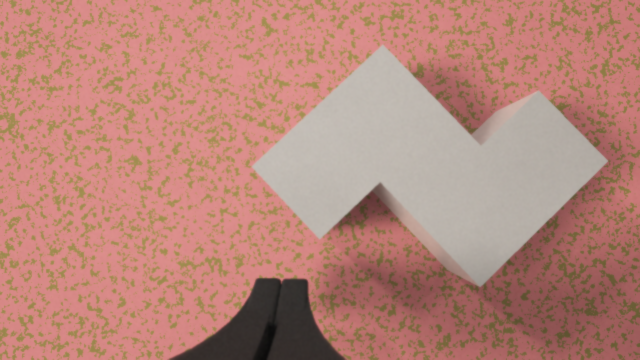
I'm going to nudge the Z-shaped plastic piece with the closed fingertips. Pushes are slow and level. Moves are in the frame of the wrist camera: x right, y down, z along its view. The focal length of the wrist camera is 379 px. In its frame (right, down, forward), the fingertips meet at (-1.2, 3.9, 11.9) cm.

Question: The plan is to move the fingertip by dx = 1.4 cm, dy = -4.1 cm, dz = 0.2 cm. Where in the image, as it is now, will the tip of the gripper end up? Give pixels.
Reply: (327, 174)

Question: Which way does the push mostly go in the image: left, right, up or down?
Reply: up

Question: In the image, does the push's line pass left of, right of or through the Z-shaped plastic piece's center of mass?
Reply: Left of it

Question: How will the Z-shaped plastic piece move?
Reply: It slides, and turns clockwise by about 25° (seen from above).
